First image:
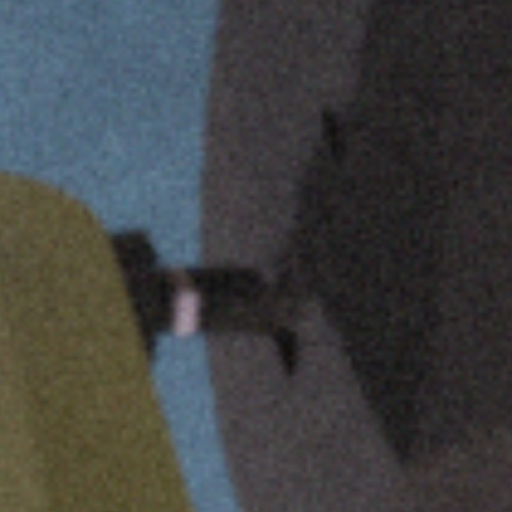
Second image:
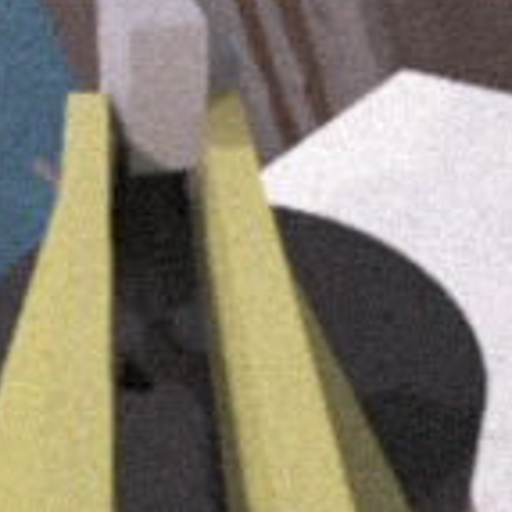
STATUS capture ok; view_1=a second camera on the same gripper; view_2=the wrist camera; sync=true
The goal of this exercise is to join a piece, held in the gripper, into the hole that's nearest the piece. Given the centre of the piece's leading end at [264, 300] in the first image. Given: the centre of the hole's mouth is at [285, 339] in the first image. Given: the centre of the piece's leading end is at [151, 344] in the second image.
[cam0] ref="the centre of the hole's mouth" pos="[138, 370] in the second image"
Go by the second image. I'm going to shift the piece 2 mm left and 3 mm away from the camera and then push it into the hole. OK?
No. That move goes the wrong way. Turn the piece 16.1 degrees clockwise, as seen from its tail end. Move the piece 2 mm left and 3 mm towards the camera. Then slide it straight in.
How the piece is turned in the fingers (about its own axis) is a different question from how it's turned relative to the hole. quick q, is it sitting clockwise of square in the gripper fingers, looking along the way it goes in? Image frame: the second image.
no
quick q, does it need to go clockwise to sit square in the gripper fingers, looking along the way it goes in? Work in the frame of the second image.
yes
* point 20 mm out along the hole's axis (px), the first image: [62, 335]
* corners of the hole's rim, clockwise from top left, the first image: [280, 290], [300, 348], [290, 390], [271, 332]
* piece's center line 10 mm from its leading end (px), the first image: [154, 298]
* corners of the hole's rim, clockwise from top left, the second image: [122, 348], [158, 350], [154, 393], [117, 391]
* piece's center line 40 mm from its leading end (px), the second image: [149, 75]
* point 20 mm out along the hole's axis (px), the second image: [136, 244]
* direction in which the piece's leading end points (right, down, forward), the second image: [0.02, 0.89, 0.46]
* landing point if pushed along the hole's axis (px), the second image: [151, 352]
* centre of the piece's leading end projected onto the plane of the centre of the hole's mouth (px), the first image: [279, 301]
